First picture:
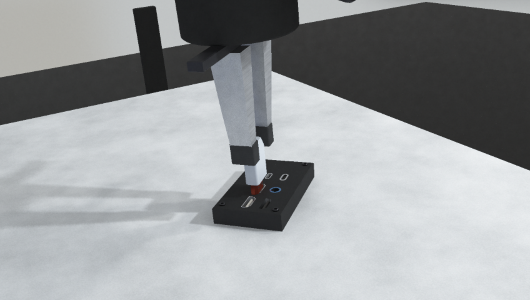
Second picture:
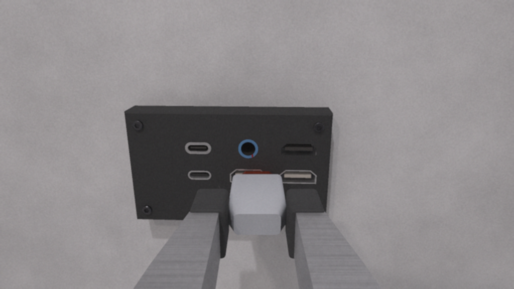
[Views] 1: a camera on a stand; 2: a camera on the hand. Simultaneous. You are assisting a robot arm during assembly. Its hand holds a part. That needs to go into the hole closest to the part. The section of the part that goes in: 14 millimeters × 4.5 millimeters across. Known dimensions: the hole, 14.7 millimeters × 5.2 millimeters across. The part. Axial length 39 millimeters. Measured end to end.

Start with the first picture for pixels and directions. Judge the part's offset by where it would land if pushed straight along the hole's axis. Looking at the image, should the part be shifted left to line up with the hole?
No
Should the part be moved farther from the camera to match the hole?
Yes
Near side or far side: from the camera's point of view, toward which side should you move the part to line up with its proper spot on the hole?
Far side
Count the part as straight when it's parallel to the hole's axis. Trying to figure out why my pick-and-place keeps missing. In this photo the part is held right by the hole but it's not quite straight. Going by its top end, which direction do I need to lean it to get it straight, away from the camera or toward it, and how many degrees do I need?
Away from the camera, 2.3°
